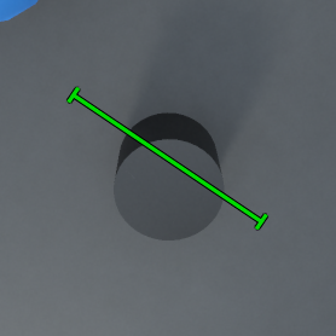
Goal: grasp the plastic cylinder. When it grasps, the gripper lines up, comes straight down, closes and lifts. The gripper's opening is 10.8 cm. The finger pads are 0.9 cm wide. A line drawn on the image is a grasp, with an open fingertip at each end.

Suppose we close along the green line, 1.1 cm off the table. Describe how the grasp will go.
It's held firmly, and lifts cleanly.
